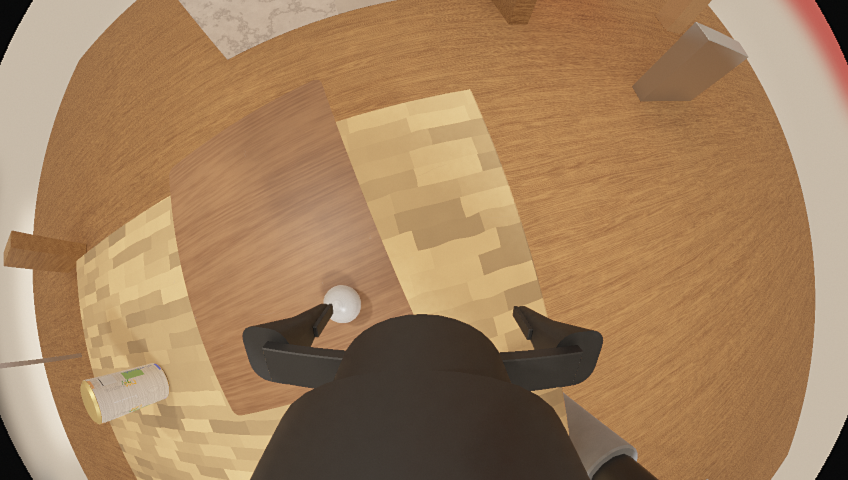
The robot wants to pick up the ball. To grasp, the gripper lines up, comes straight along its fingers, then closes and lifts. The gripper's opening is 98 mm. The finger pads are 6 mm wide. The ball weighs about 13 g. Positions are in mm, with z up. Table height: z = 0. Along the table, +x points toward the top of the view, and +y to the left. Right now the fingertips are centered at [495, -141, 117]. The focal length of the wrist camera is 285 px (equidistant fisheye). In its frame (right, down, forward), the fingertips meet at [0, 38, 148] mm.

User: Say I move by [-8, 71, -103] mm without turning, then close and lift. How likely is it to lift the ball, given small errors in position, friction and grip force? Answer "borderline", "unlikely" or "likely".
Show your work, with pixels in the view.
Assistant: Open fingertips: [297, 301] and [398, 307]
Their height above the table: 15 mm
Way in: clear.
The fingers overlap it by 19 mm from their tips.
Width at the pads: 34 mm
Once gripped, the pads press on it head-on.
Weight: about 13 g
Center of mass: [342, 304]
The pads can hold that.
Answer: likely

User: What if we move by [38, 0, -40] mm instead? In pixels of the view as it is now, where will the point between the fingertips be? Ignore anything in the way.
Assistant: [423, 247]

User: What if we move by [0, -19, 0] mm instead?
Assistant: [458, 311]

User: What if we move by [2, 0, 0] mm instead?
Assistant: [423, 307]
